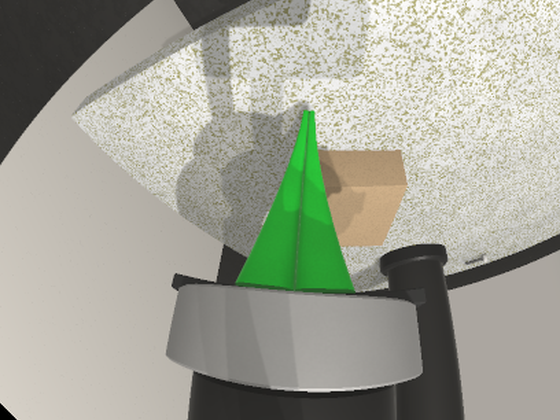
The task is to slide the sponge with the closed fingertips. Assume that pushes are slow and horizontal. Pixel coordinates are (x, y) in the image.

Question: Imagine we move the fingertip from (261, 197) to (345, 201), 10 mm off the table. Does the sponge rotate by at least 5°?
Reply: No.
